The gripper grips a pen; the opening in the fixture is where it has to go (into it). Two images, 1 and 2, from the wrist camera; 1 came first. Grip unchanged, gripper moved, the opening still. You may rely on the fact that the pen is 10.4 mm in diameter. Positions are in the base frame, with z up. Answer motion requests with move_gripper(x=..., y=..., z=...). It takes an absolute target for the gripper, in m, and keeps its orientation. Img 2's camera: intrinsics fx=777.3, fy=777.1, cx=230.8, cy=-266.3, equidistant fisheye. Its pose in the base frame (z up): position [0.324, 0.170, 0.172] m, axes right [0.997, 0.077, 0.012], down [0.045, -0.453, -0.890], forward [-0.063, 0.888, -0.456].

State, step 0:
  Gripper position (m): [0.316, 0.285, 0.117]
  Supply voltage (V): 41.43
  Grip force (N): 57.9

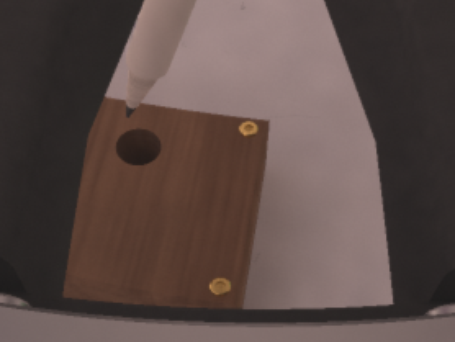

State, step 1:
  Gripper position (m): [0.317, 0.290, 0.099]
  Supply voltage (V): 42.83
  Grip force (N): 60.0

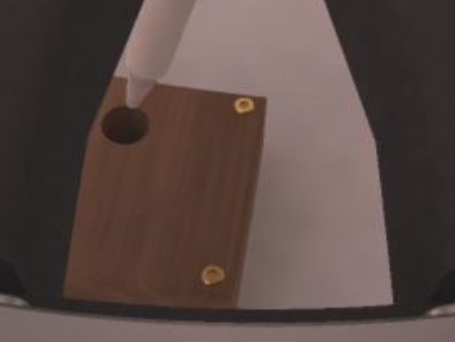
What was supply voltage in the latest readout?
42.83 V

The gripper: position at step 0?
[0.316, 0.285, 0.117]
